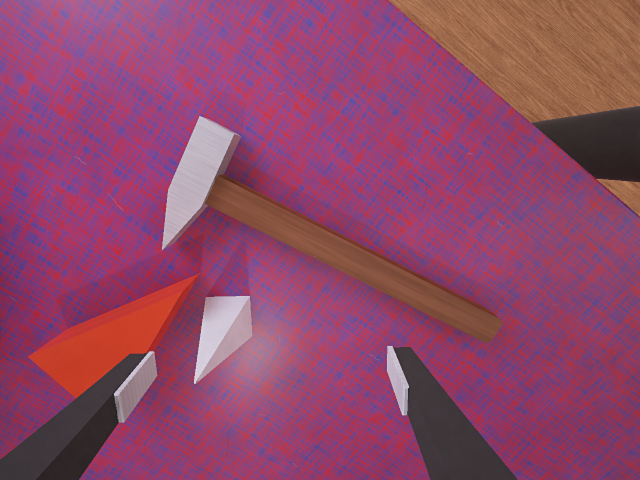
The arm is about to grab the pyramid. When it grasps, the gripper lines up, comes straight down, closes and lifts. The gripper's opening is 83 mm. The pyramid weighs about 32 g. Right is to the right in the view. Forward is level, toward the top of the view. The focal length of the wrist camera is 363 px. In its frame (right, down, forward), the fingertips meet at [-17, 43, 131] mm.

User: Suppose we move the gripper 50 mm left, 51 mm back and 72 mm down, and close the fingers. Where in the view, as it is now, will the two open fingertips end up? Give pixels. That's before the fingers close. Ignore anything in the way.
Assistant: [130, 374] and [273, 371]

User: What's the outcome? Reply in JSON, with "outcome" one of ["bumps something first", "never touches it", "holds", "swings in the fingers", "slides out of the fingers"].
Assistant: {"outcome": "holds"}
